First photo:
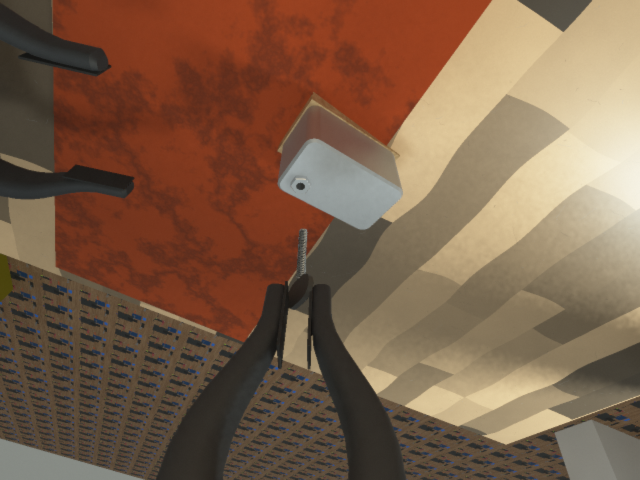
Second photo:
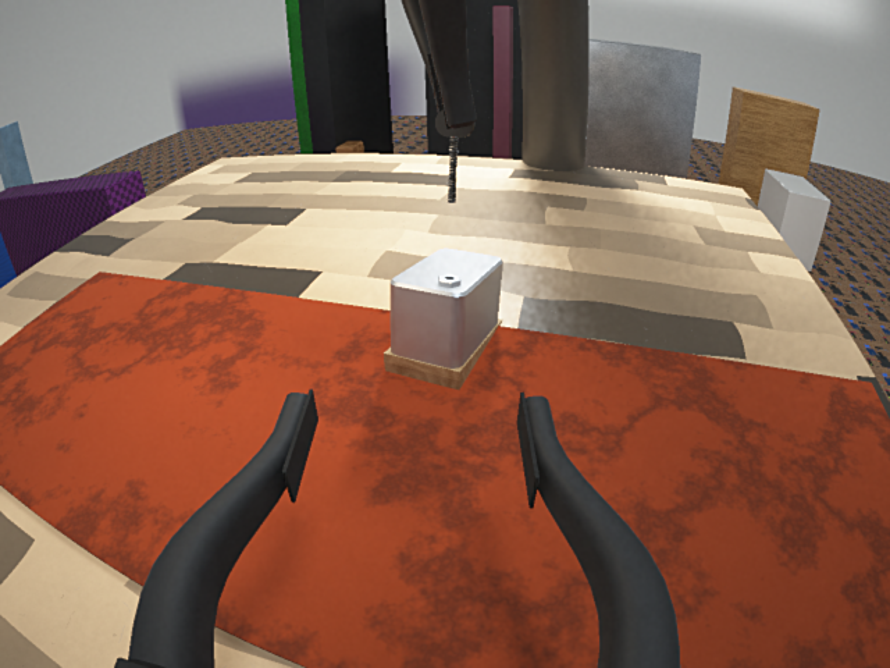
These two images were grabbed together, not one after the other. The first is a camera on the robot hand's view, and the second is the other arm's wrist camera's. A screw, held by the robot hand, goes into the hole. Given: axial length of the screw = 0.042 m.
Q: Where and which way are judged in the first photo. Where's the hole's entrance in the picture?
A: (300, 186)

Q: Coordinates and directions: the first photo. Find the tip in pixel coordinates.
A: (303, 231)

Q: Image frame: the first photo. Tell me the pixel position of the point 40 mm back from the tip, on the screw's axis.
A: (299, 300)

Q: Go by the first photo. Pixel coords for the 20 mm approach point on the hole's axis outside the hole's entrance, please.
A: (298, 210)

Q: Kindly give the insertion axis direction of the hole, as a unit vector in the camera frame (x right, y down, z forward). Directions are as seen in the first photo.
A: [0.01, -0.72, 0.69]

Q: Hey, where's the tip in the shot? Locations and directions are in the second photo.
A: (451, 202)

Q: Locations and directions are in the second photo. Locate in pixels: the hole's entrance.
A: (449, 278)

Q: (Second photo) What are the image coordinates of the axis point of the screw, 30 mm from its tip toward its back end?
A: (454, 135)

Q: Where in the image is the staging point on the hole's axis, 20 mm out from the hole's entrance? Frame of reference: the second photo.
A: (451, 236)

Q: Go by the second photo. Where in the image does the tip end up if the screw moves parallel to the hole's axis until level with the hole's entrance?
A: (448, 276)

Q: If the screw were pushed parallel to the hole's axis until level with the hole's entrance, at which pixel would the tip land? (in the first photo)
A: (305, 186)

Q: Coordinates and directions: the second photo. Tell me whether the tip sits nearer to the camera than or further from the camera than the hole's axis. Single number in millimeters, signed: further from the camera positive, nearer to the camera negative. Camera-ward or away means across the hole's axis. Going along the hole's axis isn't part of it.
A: 2.7

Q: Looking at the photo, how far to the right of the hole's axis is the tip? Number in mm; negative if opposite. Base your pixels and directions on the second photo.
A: -0.5
